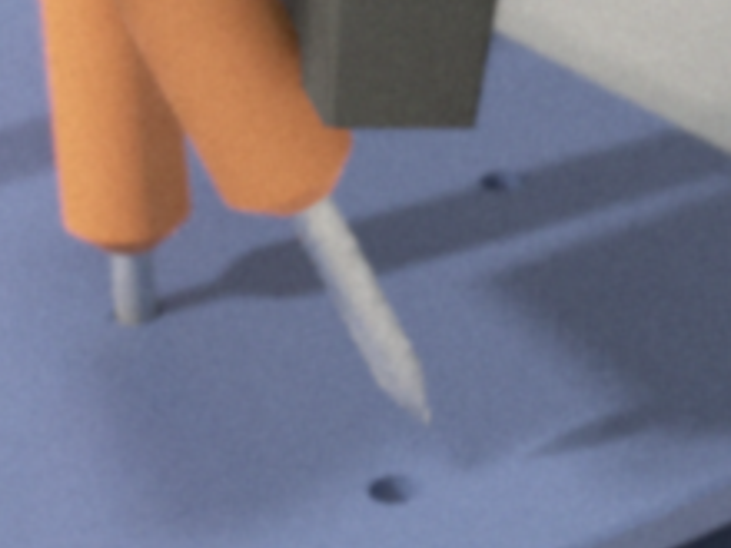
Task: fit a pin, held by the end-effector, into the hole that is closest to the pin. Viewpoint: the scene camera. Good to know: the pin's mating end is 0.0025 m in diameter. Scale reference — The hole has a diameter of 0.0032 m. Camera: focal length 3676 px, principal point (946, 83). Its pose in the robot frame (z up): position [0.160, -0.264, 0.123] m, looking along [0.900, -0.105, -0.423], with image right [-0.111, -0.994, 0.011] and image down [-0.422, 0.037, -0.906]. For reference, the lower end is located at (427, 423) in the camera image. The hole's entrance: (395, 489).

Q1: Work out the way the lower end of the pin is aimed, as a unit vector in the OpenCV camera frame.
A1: [0.34, 0.80, 0.49]

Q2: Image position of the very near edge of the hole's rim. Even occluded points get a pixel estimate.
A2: (395, 503)

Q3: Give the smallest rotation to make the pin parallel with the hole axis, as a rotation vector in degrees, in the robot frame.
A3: [21, 4, 0]

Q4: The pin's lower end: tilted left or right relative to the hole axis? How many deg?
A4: 21° right

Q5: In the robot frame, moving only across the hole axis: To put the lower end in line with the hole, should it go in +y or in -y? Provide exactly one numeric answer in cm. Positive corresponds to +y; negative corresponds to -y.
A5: +0.20

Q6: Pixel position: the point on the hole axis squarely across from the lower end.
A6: (391, 425)

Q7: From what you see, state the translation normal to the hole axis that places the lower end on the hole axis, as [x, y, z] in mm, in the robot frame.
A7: [0.0, 2.0, 0.0]

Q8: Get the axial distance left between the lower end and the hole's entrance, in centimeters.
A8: 0.41

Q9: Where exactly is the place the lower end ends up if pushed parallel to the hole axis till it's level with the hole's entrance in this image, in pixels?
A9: (430, 487)

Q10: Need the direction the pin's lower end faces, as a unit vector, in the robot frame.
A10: [0.07, -0.36, -0.93]

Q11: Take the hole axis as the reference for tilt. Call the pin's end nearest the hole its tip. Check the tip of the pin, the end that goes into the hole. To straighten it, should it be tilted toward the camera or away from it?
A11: Toward the camera

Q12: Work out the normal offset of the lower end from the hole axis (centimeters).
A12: 0.20
